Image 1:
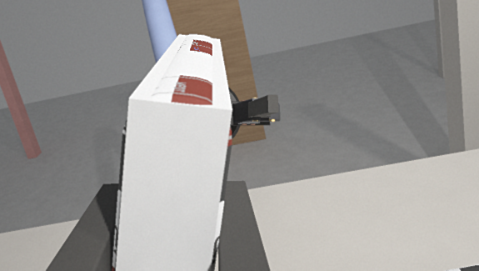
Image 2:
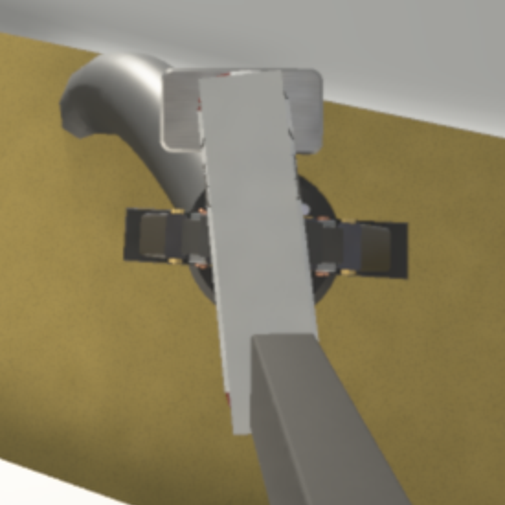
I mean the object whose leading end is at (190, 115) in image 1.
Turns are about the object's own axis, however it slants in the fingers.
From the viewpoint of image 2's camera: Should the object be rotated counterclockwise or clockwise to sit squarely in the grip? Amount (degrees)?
clockwise, 8°
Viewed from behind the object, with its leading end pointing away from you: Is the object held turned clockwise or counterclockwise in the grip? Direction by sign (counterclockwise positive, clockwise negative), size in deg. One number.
-8
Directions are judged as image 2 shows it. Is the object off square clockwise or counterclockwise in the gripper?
counterclockwise
